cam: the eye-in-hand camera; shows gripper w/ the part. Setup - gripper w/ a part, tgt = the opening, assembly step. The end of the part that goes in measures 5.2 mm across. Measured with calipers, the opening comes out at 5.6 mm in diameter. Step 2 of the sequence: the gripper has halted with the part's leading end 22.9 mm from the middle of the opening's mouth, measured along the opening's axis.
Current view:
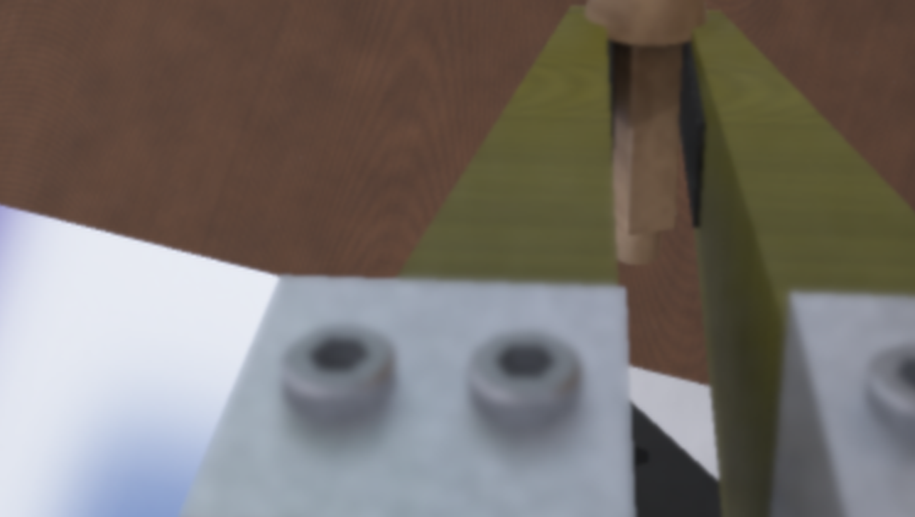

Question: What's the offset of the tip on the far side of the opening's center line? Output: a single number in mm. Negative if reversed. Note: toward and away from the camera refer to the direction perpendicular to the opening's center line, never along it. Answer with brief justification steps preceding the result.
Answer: Tip at (636, 252), opening at (626, 455)
Gap along the axis ≈ 22.9 mm
Pushed straight in, it lands at (626, 464)
Its miss has a component of 9.6 px to the near side
Scale that way ≈ 3.67 px/mm
Offset = 9.6 / 3.67 = 2.6 mm
=> -2.6
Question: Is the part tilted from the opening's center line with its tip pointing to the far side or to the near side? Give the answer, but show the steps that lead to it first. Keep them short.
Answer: If it were straight, the part would be seen about 77° from end-on
It's seen about 58° from end-on
Its tail end leans 77 - 58 = 19° to the near side, so its tip points to the far side
=> far side
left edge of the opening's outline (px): (600, 453)
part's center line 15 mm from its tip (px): (641, 127)
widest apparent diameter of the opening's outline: 51 px
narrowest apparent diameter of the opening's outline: 20 px
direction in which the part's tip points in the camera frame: [-0.02, 0.95, 0.31]
